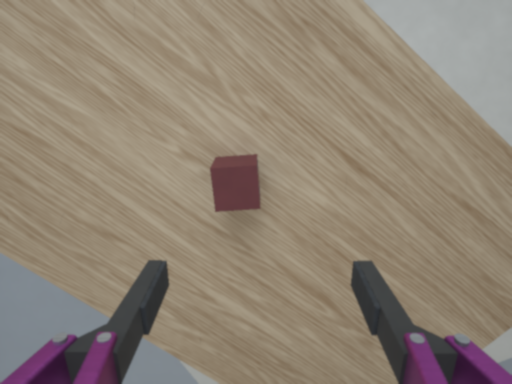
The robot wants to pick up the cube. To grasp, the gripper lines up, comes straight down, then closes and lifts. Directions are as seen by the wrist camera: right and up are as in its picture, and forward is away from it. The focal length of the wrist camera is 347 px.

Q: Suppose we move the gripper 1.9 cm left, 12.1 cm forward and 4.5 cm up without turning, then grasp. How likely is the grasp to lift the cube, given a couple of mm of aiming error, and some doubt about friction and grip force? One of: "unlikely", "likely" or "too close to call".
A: too close to call
